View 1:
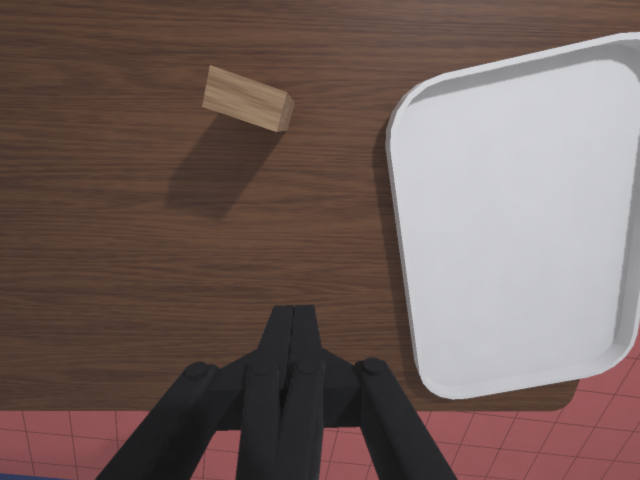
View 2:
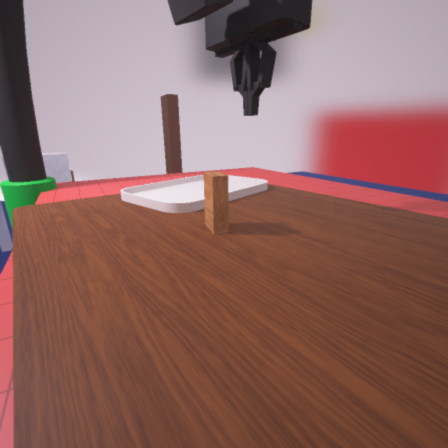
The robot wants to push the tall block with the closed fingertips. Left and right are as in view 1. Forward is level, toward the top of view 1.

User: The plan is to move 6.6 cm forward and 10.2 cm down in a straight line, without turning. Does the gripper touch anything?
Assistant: Yes
